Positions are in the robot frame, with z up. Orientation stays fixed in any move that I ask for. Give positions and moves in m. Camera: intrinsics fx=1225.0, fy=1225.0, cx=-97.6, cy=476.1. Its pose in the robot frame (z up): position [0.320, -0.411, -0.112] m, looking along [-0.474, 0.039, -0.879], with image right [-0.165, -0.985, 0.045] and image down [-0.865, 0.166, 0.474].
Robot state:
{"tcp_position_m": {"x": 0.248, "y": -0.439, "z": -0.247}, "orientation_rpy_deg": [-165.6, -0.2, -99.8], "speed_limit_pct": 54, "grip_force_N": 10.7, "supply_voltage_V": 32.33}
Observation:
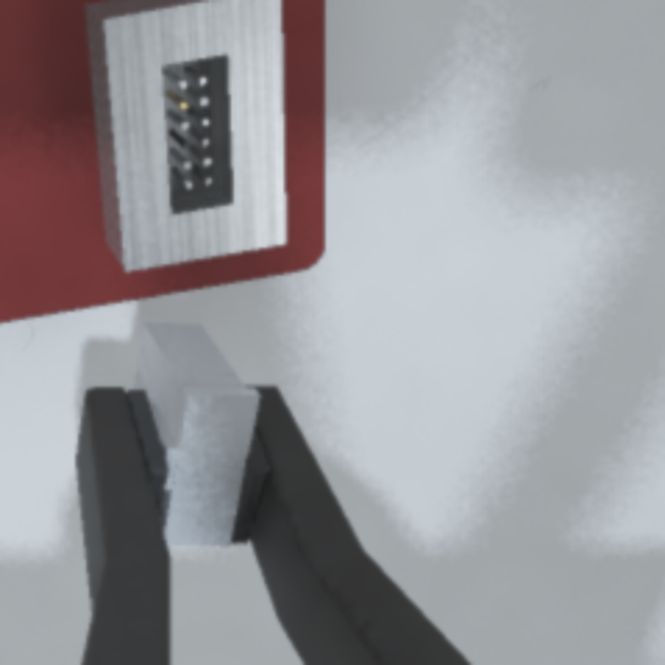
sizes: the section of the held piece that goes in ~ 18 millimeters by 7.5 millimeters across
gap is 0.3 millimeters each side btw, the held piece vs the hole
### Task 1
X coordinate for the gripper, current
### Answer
0.248 m
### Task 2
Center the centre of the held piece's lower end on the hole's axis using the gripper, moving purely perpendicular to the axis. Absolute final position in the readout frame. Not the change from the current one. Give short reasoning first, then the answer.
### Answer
Now at {"x": 0.248, "y": -0.439, "z": -0.247}
Move by {"x": 0.030, "y": -0.008, "z": 0.000}
x: 0.248 + 0.030 = 0.278
y: -0.439 - 0.008 = -0.447
z: -0.247 + 0.000 = -0.247
Final answer: {"x": 0.278, "y": -0.447, "z": -0.247}
